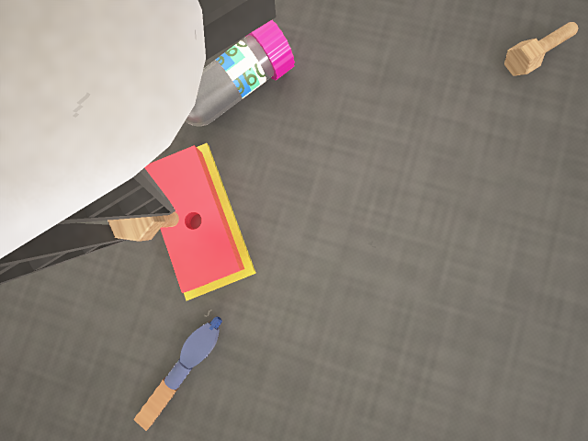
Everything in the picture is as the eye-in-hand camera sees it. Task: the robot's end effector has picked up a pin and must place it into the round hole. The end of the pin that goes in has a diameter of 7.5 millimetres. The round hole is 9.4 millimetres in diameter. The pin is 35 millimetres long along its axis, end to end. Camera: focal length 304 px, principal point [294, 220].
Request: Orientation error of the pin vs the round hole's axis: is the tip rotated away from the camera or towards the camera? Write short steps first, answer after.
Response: Tip at [170, 218]
30 mm back along its center line: [137, 218]
If it were straight, that would be at [132, 209]
The difference has a component of 6.9 px towards the camera
At about 2.63 px/mm, that's 6.9 / 2.63 = 2.6 mm
Its tail end leans asin(2.6 / 30) = 5° that way, so its tip points away from the camera
Answer: away

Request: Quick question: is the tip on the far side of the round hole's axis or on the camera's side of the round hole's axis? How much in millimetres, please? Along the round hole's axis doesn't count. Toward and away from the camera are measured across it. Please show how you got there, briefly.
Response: Tip at [170, 218], round hole at [193, 220]
Gap along the axis ≈ 21.5 mm
Pushed straight in, it lands at [189, 223]
Its miss has a component of 2.6 px away from the camera
Scale that way ≈ 1.83 px/mm
Offset = 2.6 / 1.83 = 1.4 mm
Answer: 1.4 mm to the far side

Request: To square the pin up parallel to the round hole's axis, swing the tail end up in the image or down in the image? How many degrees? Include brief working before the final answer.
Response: Tip at [170, 218]
30 mm back along its center line: [137, 218]
If it were straight, that would be at [132, 209]
The difference has a component of 7.6 px down in the image
At about 2.79 px/mm, that's 7.6 / 2.79 = 2.7 mm
Its tail end leans asin(2.7 / 30) = 5° that way, so its tip points up in the image
Answer: 5 deg up

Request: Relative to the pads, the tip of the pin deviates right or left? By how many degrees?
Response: 0 deg

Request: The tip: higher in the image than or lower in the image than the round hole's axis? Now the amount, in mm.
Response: 1.8 mm lower

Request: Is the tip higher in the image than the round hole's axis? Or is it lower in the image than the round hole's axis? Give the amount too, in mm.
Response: 1.8 mm lower
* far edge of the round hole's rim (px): [184, 218]
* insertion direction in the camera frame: [0.06, 0.11, 0.99]
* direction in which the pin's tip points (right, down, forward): [0.00, 0.00, 1.00]
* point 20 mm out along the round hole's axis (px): [176, 216]
